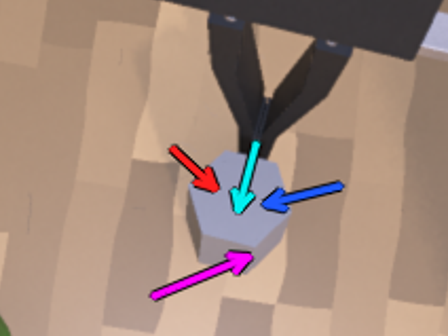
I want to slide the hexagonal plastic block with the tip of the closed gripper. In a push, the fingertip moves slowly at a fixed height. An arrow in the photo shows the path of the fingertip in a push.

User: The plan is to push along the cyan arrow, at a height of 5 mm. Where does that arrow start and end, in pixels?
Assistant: From [256, 143] to [238, 209]

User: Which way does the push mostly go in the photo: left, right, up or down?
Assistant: down

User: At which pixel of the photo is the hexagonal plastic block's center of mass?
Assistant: [236, 214]

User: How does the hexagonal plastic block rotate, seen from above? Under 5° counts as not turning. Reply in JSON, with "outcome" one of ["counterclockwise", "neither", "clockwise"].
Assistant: {"outcome": "neither"}
